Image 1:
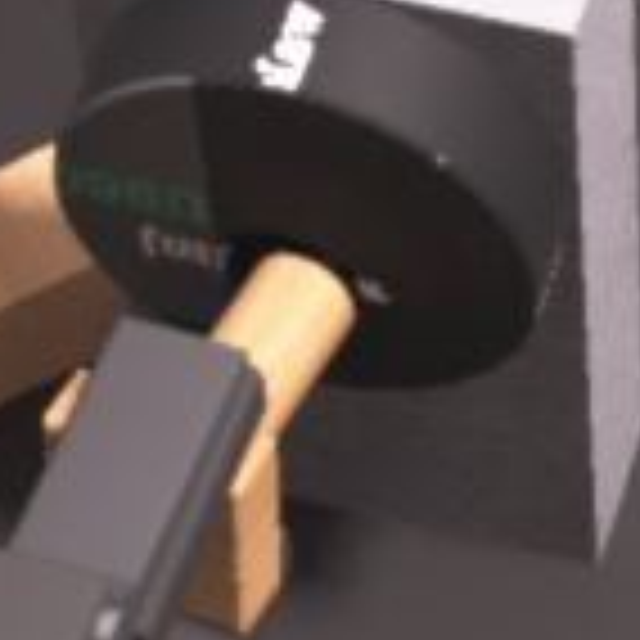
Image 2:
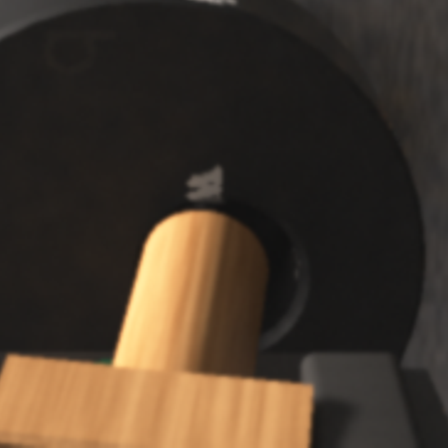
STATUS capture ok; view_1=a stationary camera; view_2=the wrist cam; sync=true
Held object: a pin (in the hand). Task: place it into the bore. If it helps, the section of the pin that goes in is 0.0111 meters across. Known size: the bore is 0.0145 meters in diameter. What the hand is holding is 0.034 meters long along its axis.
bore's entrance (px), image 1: x=287, y=280
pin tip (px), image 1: x=303, y=296
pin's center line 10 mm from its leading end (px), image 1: x=258, y=362
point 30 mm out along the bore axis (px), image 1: x=195, y=522
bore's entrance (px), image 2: x=220, y=278
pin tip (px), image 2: x=205, y=264
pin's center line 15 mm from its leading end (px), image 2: x=182, y=379
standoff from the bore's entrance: 2 mm
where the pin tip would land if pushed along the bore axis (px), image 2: x=204, y=252
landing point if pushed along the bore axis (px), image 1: x=311, y=277
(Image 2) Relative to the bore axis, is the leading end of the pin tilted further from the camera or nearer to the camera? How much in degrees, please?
8 deg nearer
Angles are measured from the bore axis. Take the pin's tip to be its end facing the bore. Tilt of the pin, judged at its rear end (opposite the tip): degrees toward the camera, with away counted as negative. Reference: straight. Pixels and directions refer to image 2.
-8°
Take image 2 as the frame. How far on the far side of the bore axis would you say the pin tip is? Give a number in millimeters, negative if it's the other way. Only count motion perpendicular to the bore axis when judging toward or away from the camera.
-3
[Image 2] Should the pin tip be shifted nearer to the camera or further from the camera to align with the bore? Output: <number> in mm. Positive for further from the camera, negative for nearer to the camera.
3
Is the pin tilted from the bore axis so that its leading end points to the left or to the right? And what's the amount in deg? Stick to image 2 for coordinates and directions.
9 deg right
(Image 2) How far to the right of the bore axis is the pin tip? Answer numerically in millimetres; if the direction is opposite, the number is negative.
-1
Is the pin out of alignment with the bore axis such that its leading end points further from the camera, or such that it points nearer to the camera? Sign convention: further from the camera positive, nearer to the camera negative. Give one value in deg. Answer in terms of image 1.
6
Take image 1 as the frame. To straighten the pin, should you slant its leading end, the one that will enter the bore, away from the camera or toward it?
toward
